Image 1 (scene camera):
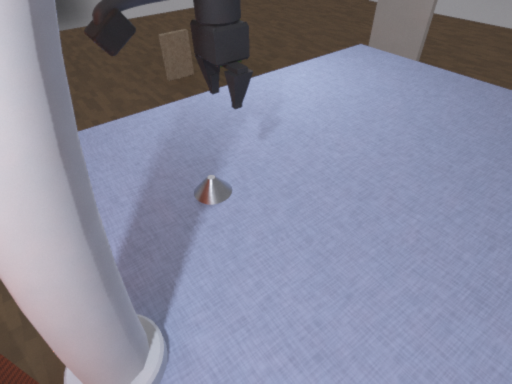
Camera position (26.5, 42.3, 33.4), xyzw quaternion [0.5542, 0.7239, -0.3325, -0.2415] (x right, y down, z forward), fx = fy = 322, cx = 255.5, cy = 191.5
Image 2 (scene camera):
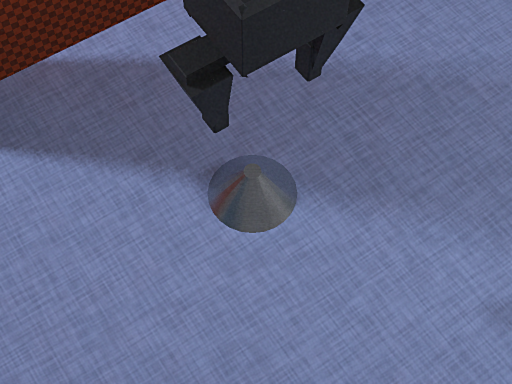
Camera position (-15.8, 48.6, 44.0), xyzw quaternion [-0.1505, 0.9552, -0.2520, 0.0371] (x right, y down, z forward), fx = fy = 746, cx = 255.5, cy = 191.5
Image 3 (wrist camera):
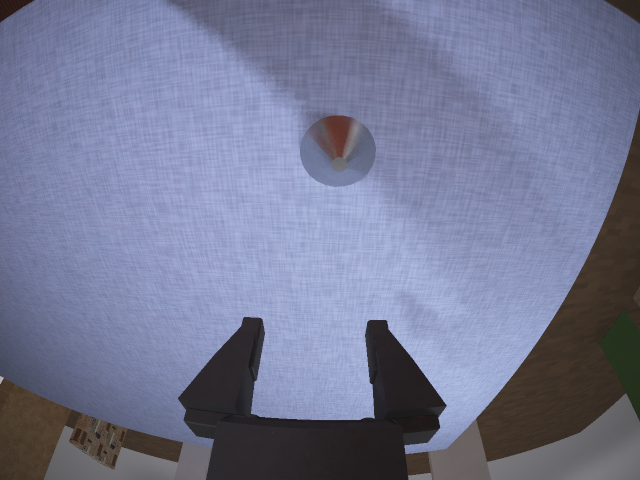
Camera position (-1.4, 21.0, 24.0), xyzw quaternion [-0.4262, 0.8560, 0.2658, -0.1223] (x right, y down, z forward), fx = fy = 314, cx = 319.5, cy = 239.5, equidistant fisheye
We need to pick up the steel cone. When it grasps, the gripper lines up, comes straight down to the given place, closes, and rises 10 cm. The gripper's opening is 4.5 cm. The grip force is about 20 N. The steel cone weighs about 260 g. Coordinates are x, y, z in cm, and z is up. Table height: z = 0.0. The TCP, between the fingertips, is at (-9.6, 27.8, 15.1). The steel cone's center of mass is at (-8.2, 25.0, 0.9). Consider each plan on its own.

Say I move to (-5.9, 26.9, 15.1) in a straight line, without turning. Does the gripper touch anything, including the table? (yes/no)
no

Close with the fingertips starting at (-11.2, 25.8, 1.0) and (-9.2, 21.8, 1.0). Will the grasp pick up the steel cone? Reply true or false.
false

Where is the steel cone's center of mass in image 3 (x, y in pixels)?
(338, 155)

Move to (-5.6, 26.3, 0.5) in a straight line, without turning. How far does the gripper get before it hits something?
About 12.8 cm
